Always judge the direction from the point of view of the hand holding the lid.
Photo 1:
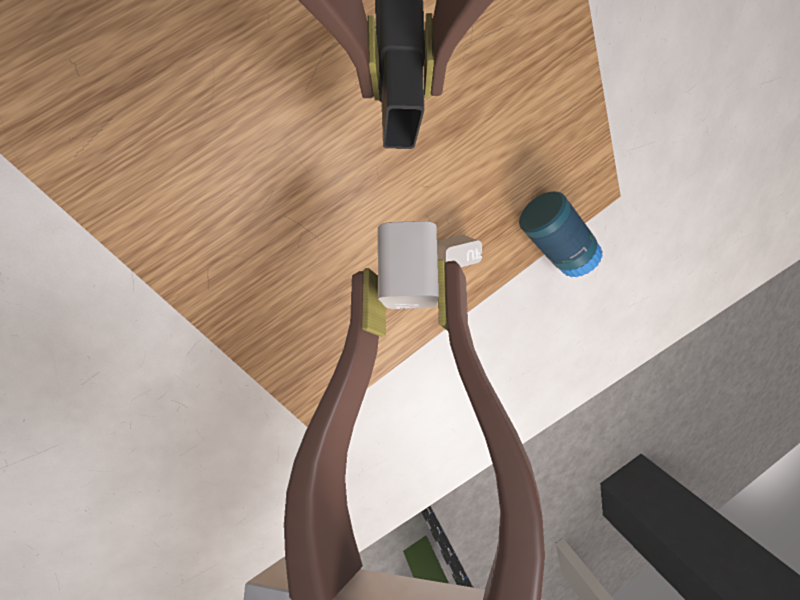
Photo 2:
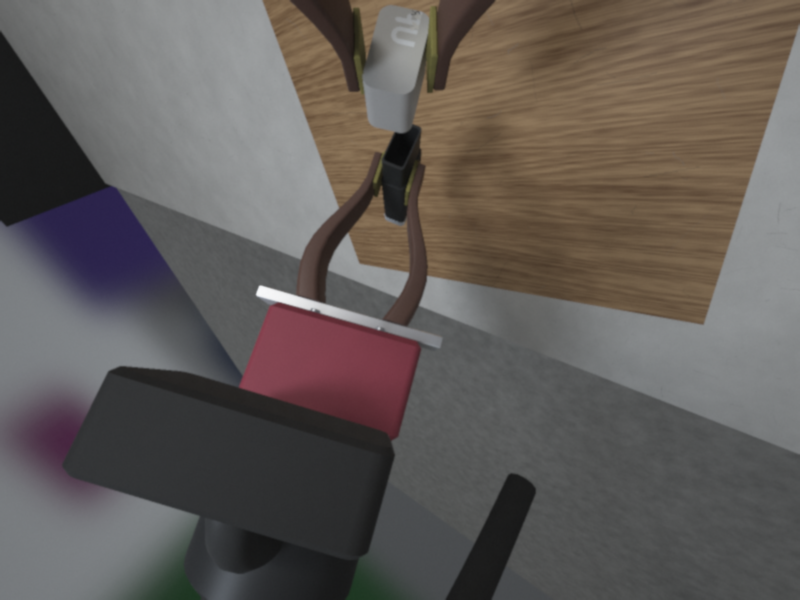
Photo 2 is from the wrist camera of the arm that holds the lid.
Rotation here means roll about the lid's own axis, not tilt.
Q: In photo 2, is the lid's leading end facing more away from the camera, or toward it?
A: away
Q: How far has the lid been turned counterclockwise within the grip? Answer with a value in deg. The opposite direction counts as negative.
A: -14
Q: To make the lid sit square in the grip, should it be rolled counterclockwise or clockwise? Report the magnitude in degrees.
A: counterclockwise, 14 degrees
